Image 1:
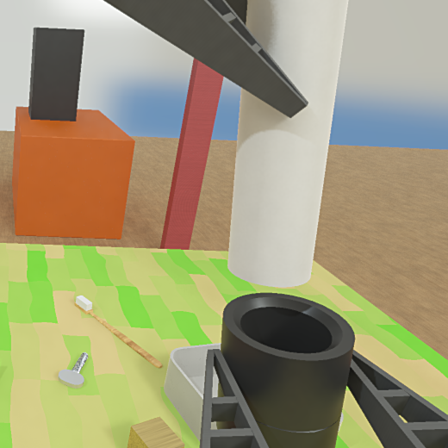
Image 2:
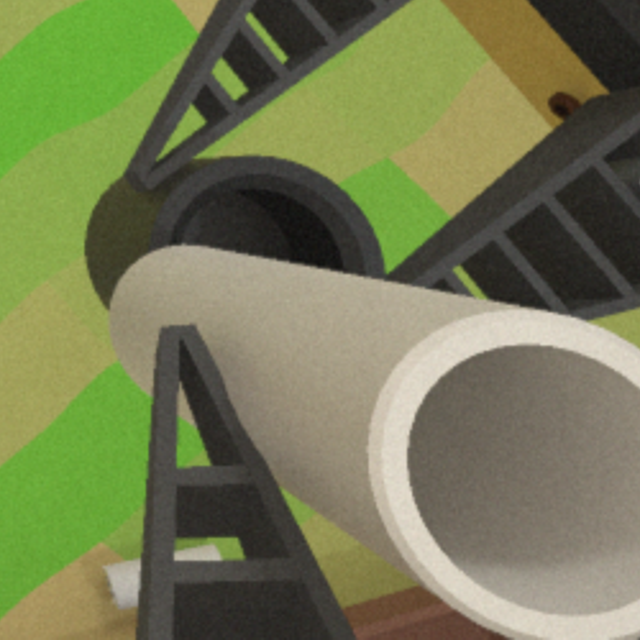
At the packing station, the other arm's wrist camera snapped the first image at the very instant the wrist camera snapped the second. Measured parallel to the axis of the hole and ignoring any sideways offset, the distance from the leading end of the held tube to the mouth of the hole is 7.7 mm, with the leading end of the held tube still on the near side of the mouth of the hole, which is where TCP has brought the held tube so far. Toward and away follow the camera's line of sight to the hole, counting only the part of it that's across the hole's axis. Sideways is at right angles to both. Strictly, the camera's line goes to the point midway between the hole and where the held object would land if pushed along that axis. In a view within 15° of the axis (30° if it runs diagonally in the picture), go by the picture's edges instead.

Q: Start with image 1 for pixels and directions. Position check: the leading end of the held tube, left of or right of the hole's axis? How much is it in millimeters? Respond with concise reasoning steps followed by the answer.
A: Tip at x=267, y=269, hole at x=285, y=322
Gap along the axis ≈ 7.7 mm
Pushed straight in, it lands at x=265, y=294
Its miss has a component of 23.0 px left
Scale that way ≈ 4.43 px/mm
Offset = 23.0 / 4.43 = 5.2 mm
So: 5.2 mm left
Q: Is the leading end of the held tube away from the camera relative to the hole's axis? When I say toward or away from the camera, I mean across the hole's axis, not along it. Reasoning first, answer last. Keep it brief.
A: Image 1: tip at x=267, y=269, hole at x=285, y=322
Image 2: tip at x=193, y=327, hole at x=265, y=268
Let g be the gap along the axis, d the offset away from image 1's camera, and s the offset to the right in image 1
s ≈ -5.2 mm
In image 1 it looks 13.0 mm out along the axis: 0.84 g + 0.54 d + 0.01 s = 13.0
In image 2 it looks -7.3 mm out along the axis: 0.32 g - 0.91 d - 0.27 s = -7.3
Solving: g = 7.7 mm, d = 12.3 mm
So: yes
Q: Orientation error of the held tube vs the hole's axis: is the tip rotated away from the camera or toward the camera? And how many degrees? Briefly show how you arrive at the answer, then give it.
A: If it were straight, the held tube would be seen about 62° from end-on
It's seen about 65° from end-on
Its back end leans 65 - 62 = 3° away from the camera, so its tip points toward the camera
So: 3 deg toward
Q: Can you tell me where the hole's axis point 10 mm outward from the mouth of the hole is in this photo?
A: x=289, y=287
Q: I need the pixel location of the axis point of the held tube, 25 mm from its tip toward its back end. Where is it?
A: x=277, y=180
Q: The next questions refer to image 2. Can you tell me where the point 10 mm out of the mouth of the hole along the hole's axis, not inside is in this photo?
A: x=295, y=273
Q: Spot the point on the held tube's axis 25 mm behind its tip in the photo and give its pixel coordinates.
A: x=252, y=352
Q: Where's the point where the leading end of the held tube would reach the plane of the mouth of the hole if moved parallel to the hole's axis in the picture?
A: x=175, y=321
